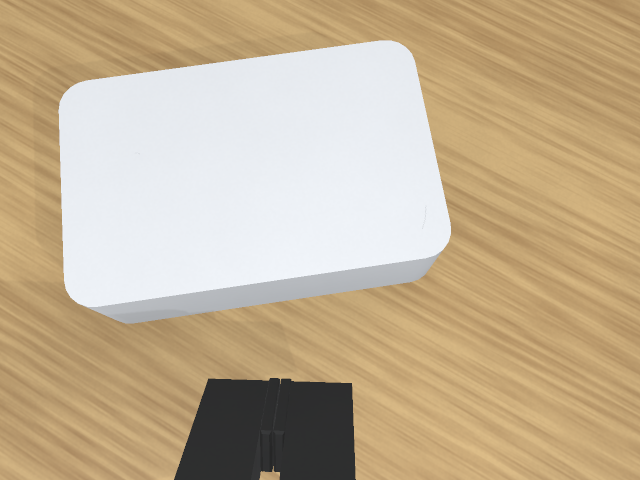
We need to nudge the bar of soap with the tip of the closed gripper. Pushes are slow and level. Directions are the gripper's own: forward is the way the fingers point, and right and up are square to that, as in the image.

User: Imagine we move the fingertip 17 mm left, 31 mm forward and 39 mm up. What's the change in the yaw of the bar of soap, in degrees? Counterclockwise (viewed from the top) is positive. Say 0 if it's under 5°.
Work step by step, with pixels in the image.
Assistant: The push goes from (280, 396) to (220, 181).
In the image, it goes mostly up.
The center of mass is at (254, 185). Projected to the push's height, it's at (251, 175).
The push's line passes left of the center of mass.
Pushing up, left of the center of mass, turns it clockwise.
Answer: -13

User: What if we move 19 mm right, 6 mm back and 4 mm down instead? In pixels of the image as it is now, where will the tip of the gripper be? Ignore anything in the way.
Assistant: (367, 430)

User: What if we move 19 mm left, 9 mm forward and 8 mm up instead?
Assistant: (201, 339)
